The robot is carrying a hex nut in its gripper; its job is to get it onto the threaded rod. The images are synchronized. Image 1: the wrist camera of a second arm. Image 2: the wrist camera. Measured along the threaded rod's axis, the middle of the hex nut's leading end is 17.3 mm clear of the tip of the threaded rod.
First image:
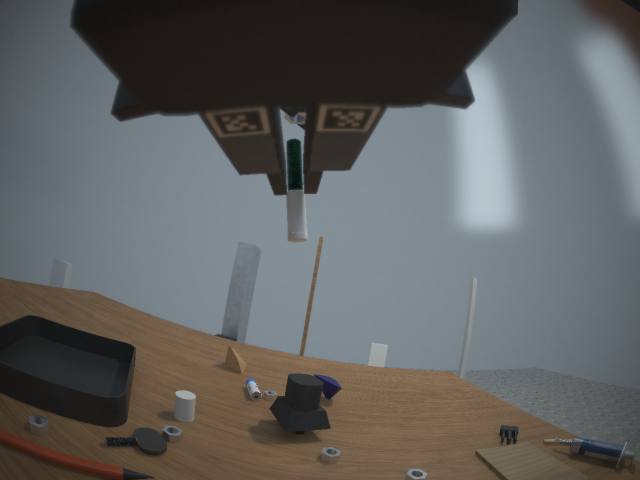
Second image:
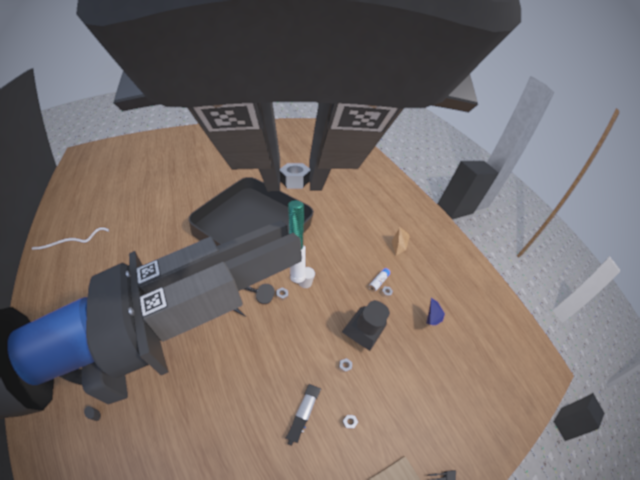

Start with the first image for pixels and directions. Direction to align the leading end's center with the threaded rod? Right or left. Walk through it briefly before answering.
Leading end at (297, 118), threaded rod at (293, 141)
Gap along the axis ≈ 17.3 mm
Pushed straight on, it lands at (298, 140)
Its miss has a component of 4.4 px right
Scale that way ≈ 1.52 px/mm
Offset = 4.4 / 1.52 = 2.9 mm
So: left
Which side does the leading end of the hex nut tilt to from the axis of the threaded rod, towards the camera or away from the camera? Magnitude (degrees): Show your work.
Leading end at (297, 118)
10 mm back along its center line: (298, 106)
If it were straight, that would be at (297, 106)
The difference has a component of 0.3 px towards the camera
At about 0.81 px/mm, that's 0.3 / 0.81 = 0.4 mm
Its rear end leans asin(0.4 / 10) = 2° that way, so its leading end points away from the camera
So: 2 deg away
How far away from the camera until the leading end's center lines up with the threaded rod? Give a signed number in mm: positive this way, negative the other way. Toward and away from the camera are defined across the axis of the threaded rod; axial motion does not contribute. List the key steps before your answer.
The first image: leading end at (297, 118), threaded rod at (293, 141)
The second image: leading end at (294, 181), threaded rod at (295, 203)
Let g be the gap along the axis, d the offset away from the first image's camera, and s the offset to the right in the first image
s ≈ 2.9 mm
In the first image it looks 16.1 mm out along the axis: 0.88 g - 0.48 d = 16.1
In the second image it looks -0.4 mm across the axis (right is positive): 0.88 d + 0.48 s = -0.4
Solving: g = 17.2 mm, d = -2.0 mm
So: 2.0
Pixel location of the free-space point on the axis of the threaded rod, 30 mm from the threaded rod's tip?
(292, 105)
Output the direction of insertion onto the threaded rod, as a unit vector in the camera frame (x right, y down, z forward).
[0.07, 0.98, -0.17]
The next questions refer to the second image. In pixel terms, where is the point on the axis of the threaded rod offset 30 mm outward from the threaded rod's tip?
(295, 160)
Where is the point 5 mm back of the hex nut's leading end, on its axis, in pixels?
(294, 174)
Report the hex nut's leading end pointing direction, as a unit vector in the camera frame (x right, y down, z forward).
[-0.06, 0.76, 0.65]
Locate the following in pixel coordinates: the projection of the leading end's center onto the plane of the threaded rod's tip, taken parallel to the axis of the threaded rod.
(295, 206)
